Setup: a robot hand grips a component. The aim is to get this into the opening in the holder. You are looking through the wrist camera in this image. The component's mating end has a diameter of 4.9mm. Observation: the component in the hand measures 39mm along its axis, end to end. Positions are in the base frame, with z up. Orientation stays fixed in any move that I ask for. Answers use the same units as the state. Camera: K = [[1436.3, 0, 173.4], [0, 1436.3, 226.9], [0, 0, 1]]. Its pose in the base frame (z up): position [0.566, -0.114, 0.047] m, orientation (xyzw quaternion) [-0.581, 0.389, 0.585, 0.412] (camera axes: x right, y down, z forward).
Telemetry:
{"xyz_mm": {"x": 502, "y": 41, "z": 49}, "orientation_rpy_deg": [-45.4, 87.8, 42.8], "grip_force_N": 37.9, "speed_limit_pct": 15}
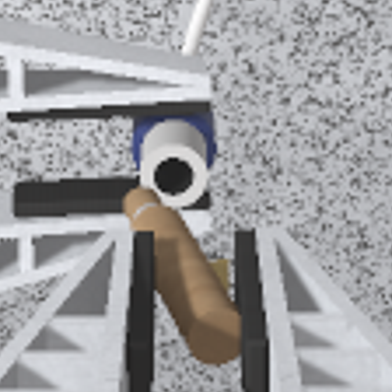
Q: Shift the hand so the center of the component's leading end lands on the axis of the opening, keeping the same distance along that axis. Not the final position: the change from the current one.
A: {"x": 0, "y": 0, "z": -4}
